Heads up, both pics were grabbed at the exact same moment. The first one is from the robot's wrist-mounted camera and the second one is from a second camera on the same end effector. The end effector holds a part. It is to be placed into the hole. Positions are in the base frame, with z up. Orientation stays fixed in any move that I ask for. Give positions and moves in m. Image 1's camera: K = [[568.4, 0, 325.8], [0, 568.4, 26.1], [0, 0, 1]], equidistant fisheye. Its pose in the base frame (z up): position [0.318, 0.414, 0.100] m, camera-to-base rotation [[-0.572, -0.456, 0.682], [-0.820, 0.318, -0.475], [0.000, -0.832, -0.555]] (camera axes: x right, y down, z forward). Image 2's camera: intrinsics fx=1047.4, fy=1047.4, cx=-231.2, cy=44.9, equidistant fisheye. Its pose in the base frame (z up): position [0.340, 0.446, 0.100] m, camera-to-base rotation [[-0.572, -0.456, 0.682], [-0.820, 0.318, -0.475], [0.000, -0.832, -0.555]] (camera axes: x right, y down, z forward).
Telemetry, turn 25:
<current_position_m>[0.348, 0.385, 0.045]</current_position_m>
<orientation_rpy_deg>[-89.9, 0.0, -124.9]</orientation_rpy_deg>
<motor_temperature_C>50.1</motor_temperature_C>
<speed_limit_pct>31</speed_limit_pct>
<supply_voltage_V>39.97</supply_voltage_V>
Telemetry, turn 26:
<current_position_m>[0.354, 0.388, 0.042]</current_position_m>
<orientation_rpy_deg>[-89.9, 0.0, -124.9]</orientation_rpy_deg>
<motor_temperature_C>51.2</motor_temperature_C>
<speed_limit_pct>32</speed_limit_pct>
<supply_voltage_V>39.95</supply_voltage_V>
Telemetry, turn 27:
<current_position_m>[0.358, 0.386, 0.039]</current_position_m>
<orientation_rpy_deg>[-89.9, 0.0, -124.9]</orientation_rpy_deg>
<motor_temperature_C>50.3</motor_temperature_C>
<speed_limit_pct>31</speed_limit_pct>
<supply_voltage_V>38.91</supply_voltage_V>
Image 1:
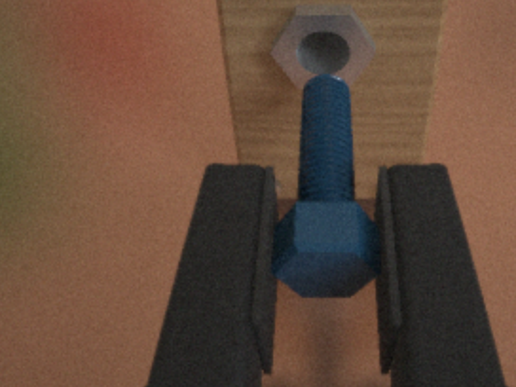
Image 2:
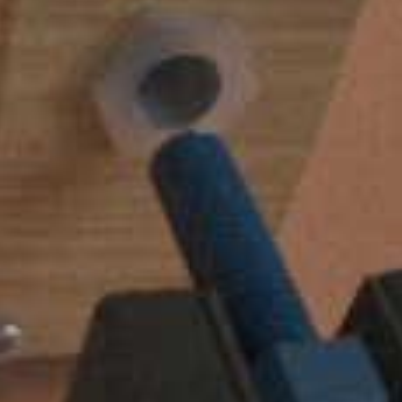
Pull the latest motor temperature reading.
50.3 C
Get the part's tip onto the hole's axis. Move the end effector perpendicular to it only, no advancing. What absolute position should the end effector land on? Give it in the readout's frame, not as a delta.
[0.358, 0.386, 0.043]
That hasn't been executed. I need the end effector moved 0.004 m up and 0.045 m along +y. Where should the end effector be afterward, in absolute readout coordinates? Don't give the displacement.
[0.358, 0.431, 0.043]
